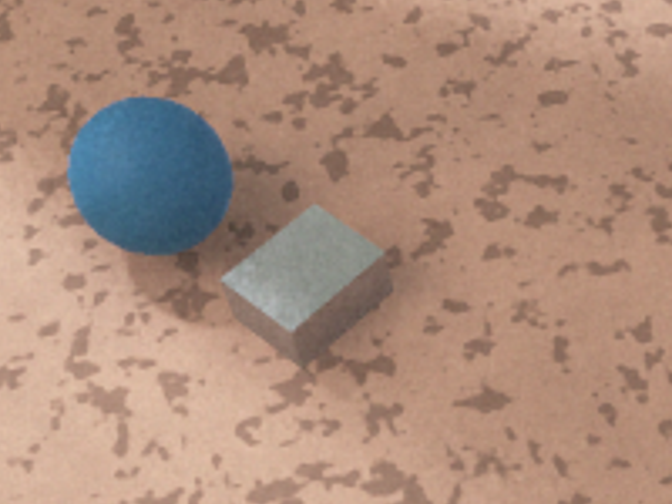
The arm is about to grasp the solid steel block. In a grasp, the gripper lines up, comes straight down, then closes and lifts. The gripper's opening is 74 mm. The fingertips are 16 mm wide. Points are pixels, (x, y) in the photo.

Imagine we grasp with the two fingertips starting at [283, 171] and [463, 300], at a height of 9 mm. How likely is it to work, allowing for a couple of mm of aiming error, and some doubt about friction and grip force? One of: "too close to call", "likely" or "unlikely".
too close to call
